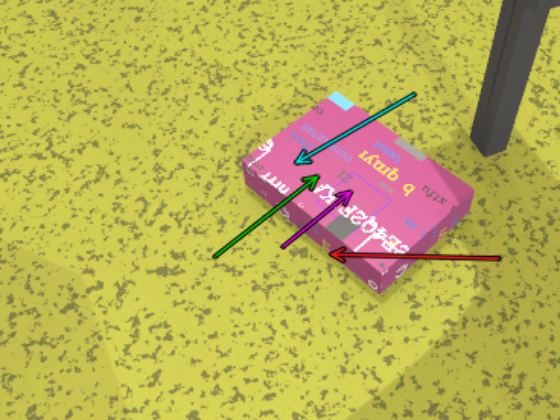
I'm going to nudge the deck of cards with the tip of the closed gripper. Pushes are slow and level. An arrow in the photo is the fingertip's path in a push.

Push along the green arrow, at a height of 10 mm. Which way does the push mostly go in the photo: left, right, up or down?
right

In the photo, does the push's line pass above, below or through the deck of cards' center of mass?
Above it

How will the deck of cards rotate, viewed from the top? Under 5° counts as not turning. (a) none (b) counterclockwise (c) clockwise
c
